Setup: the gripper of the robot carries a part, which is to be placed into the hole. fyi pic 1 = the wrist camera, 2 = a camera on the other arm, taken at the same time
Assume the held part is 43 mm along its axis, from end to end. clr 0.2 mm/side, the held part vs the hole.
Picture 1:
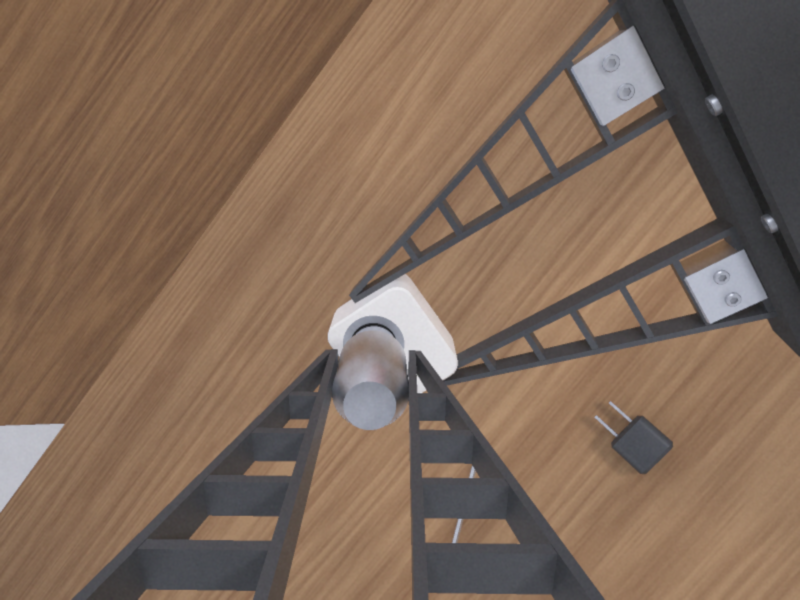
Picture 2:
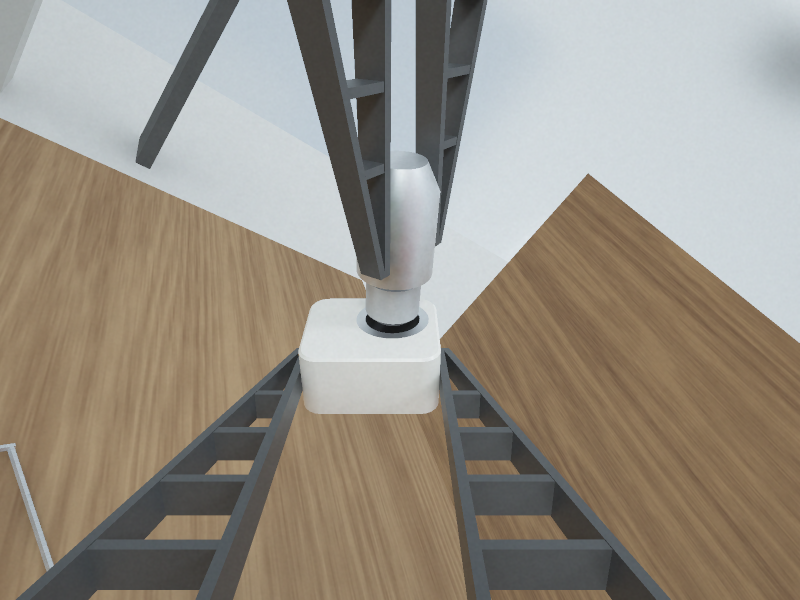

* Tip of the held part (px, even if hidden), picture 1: [374, 346]
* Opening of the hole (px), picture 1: [373, 344]
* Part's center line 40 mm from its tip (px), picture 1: [370, 401]
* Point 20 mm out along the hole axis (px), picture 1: [370, 373]
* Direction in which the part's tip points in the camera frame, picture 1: [-0.02, -0.25, 0.97]
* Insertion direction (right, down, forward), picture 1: [0.01, -0.33, 0.94]
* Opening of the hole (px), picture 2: [392, 318]
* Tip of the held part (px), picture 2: [391, 315]
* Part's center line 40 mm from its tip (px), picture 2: [399, 170]
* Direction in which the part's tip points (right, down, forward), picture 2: [-0.05, 0.83, 0.55]
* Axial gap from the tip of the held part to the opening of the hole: 1.2 mm
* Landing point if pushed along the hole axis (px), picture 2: [391, 318]
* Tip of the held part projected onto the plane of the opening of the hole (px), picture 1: [374, 344]

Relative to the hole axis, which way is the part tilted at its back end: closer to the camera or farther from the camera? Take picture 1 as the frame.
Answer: Closer

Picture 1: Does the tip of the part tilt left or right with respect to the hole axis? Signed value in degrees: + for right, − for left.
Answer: -1

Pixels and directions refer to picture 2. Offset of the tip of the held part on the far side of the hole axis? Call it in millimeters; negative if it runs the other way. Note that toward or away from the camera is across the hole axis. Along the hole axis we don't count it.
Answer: -0.1
